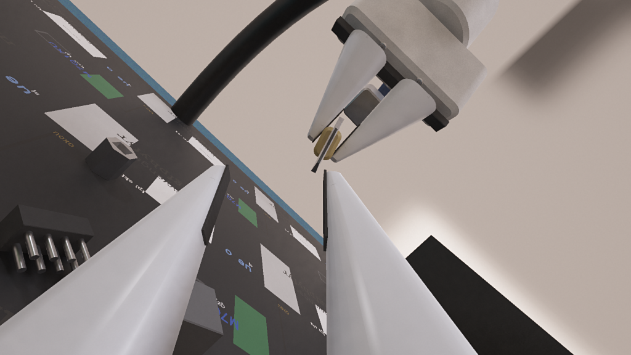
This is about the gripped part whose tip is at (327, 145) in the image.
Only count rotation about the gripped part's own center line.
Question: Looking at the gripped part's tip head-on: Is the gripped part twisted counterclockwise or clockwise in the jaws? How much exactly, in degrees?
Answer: counterclockwise, 15°
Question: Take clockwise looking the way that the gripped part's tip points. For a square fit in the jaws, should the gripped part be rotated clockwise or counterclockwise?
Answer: counterclockwise
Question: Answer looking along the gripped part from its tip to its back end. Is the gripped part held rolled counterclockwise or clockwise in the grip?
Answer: counterclockwise
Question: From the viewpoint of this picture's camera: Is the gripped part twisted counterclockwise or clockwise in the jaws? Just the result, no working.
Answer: counterclockwise
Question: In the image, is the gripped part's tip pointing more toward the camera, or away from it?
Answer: toward
